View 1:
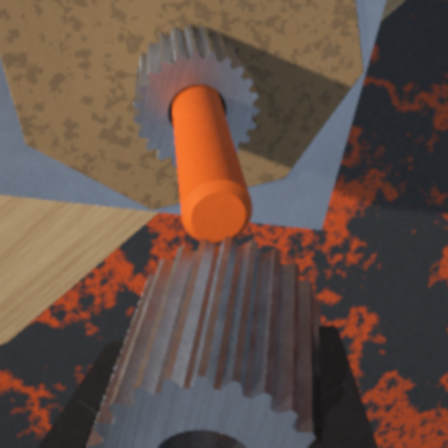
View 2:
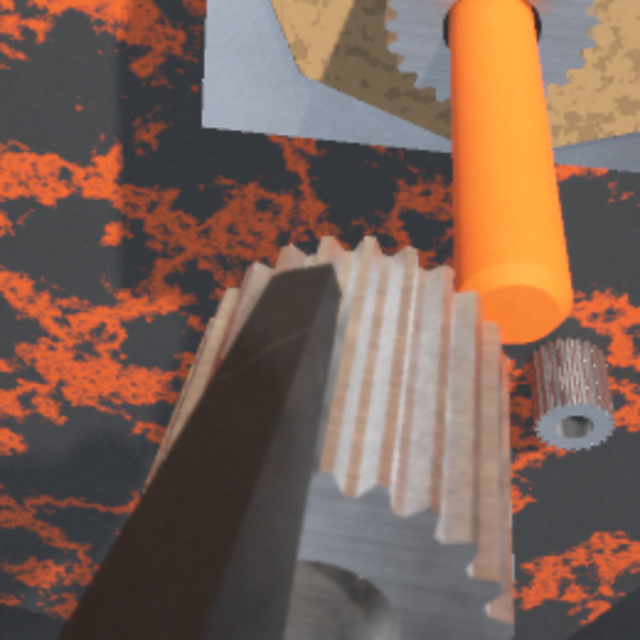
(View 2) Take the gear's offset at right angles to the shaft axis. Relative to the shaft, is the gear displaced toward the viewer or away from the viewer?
Away from the viewer
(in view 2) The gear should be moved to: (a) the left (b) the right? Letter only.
b
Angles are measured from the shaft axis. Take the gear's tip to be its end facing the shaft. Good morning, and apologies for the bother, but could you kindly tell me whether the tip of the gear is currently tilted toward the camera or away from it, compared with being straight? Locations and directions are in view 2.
Away
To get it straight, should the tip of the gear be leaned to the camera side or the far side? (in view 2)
Lean it 13.7° to the camera side.
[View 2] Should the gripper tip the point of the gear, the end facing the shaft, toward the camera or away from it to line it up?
Toward the camera
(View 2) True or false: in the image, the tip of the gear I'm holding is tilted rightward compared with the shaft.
True
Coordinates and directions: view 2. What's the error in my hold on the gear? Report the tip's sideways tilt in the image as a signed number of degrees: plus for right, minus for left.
3.1°
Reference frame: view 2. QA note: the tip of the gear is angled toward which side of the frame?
Right
